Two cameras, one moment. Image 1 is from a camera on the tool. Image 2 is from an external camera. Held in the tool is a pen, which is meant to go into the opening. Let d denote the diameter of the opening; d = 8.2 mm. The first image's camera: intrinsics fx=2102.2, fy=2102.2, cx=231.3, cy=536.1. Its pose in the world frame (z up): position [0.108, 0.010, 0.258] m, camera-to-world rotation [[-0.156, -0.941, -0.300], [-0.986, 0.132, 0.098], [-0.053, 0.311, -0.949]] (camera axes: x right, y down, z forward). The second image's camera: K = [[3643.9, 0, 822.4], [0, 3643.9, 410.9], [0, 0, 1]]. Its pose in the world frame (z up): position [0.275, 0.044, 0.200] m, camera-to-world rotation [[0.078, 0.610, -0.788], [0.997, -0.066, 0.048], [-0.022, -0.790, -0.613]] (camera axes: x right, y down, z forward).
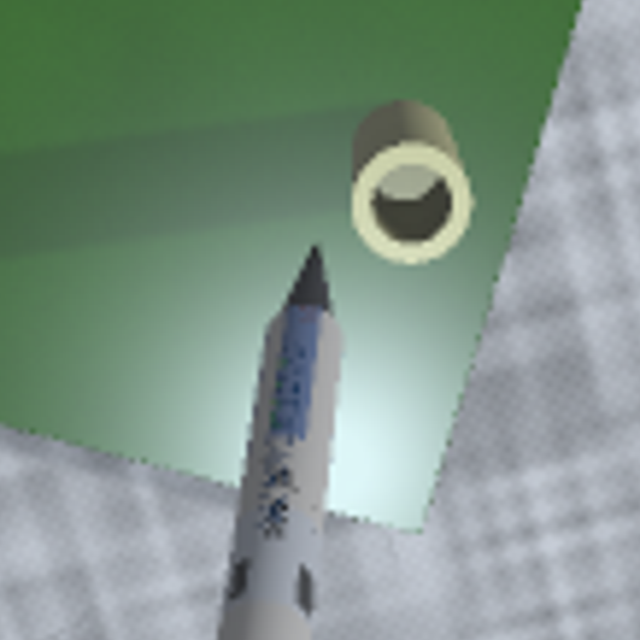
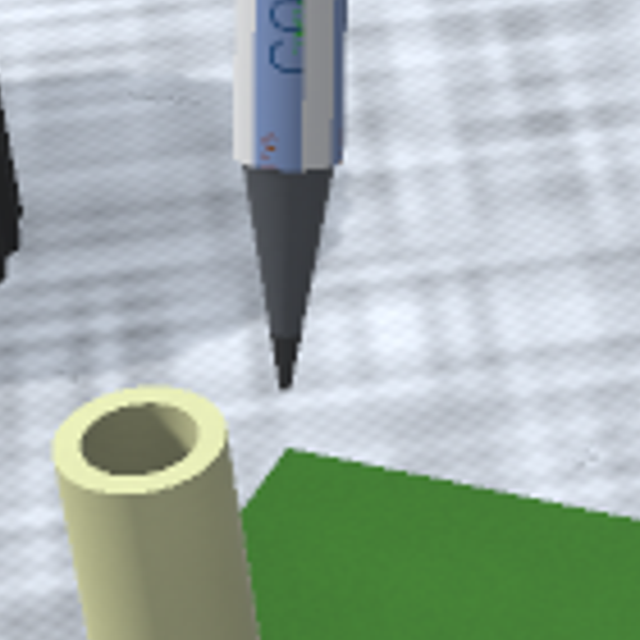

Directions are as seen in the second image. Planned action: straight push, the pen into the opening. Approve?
Not yet. Swing the pen's tail end 9° to the left and 19° toward the viewer, pivoting on its leading end. Shift the pen 10.4 mm to the left and 1.2 mm toward the viewer. Then slide it straight in.
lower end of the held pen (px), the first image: (316, 247)
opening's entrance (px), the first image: (411, 204)
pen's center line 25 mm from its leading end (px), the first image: (297, 388)
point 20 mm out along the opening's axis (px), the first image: (417, 238)
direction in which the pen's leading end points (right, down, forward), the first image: [0.10, -0.63, 0.77]
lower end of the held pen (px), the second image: (285, 389)
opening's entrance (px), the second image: (139, 439)
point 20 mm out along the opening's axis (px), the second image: (97, 201)
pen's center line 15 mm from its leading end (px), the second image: (288, 181)
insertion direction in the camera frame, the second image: [0.02, 0.79, 0.61]
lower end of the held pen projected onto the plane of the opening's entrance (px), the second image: (287, 405)
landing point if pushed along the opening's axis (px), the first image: (316, 244)
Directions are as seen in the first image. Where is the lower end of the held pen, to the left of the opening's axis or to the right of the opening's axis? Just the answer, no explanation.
left
